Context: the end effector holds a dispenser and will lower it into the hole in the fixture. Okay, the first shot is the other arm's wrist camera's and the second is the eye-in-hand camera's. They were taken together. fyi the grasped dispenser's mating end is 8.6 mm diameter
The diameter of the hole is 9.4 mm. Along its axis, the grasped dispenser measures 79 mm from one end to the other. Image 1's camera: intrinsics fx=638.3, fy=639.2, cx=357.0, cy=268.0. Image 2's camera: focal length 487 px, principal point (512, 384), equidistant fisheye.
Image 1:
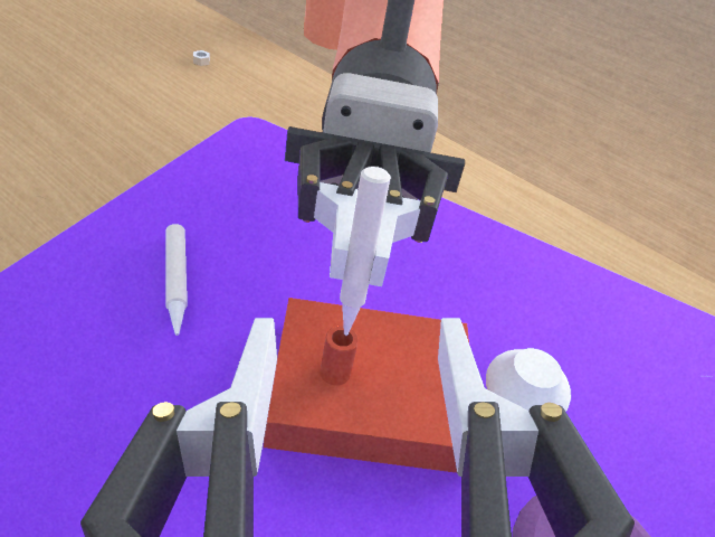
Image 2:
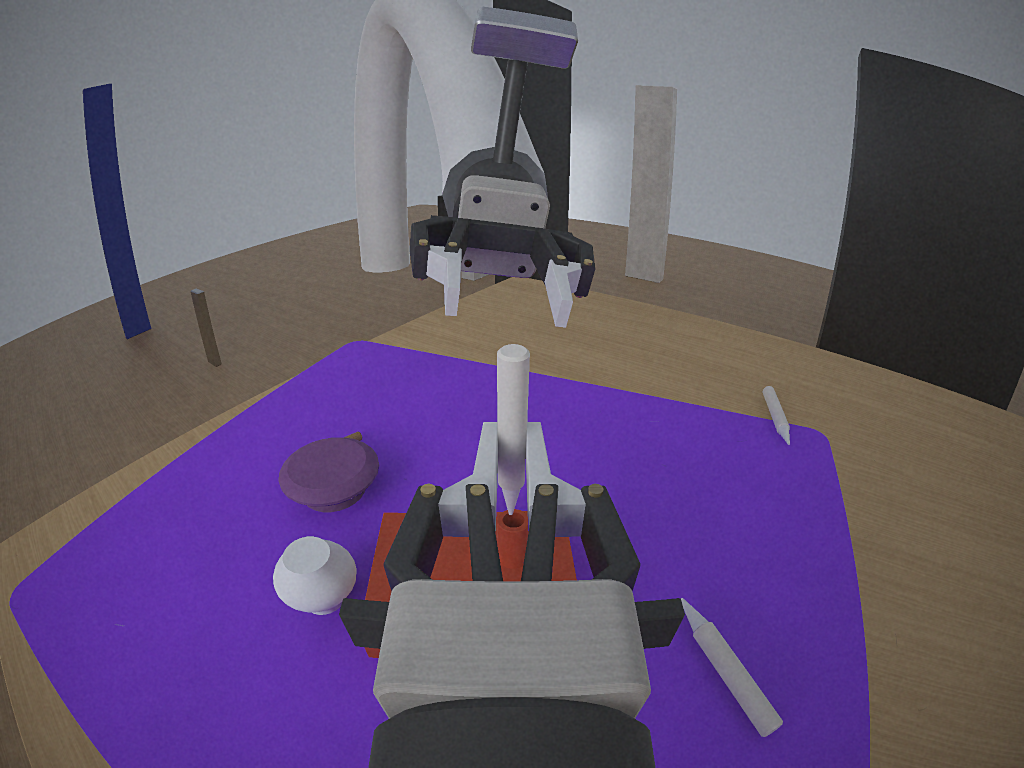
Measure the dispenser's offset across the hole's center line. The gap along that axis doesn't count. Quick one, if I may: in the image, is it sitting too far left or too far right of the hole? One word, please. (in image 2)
left
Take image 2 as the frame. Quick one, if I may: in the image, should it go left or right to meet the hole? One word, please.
right
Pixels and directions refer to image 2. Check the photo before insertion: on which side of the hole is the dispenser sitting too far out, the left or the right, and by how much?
The left, 1 mm
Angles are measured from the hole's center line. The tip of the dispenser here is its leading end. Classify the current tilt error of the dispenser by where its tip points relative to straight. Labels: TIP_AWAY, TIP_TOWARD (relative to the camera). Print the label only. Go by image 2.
TIP_AWAY
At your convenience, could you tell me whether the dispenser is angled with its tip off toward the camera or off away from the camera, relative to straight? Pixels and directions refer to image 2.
Away
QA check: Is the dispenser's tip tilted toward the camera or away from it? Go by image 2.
The tip is tilted 5° away from the camera.
